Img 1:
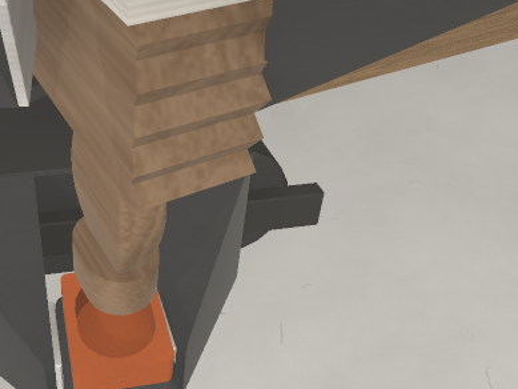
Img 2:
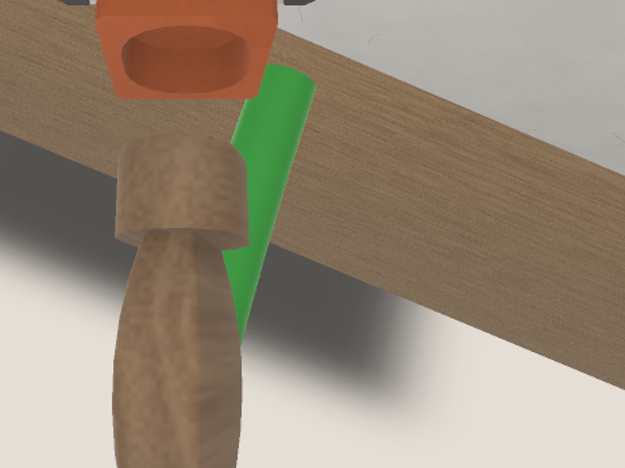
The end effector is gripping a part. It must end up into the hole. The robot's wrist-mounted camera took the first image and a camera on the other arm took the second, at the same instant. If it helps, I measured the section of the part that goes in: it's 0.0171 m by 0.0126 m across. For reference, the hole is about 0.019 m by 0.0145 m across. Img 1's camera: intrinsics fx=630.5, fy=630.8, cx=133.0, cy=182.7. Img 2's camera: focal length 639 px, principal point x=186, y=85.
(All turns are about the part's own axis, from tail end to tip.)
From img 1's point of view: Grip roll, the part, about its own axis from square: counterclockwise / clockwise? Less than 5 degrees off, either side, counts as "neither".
Counterclockwise

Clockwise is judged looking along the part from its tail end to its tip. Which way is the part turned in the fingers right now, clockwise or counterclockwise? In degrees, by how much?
Counterclockwise, 27 degrees
